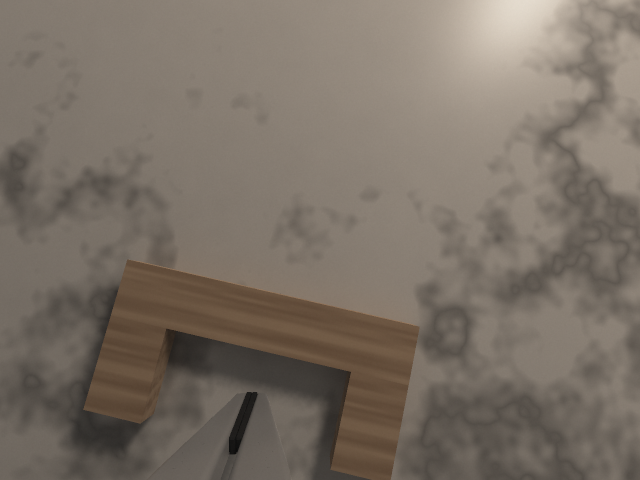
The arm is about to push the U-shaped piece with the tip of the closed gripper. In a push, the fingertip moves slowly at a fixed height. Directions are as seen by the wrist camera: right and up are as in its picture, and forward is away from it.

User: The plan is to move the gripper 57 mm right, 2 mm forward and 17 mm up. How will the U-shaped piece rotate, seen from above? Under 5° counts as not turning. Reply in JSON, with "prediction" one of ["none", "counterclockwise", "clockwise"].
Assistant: {"prediction": "counterclockwise"}
